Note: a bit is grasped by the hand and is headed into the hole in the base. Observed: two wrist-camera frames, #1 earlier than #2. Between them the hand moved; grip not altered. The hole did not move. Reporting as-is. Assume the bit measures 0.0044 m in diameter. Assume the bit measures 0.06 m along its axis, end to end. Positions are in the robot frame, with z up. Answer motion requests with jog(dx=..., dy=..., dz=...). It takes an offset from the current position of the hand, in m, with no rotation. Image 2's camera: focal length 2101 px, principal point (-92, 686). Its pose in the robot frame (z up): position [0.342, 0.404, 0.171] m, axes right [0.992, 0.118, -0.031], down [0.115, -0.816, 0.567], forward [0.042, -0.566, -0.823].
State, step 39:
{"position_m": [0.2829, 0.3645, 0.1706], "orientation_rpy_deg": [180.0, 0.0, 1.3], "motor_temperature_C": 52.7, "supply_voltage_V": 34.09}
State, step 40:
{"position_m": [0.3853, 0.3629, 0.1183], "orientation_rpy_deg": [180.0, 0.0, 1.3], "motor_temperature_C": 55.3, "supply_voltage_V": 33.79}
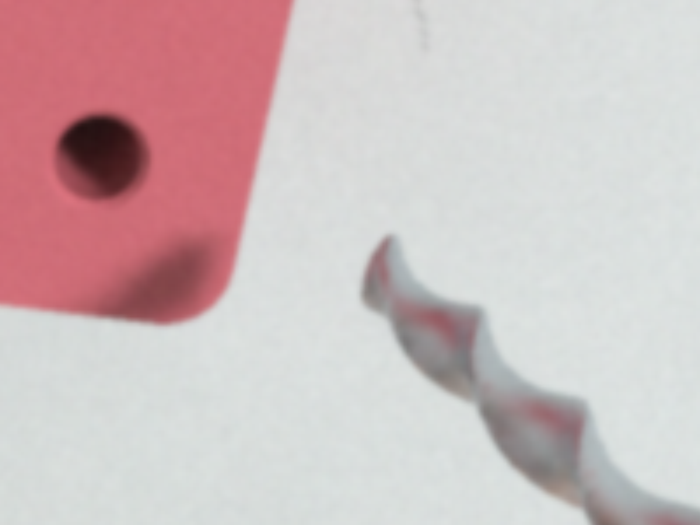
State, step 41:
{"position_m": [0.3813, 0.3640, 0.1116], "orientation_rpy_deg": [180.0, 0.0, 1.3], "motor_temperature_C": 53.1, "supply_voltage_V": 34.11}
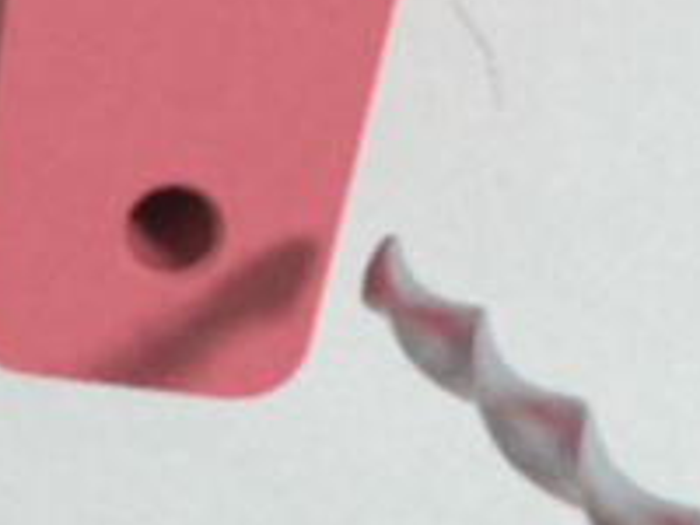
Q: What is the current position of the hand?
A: [0.3813, 0.3640, 0.1116]
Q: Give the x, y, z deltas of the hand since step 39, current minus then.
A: [0.0984, -0.0005, -0.0590]
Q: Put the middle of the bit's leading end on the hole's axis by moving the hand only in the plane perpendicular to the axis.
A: jog(dx=-0.0107, dy=-0.0014, dz=0.0000)
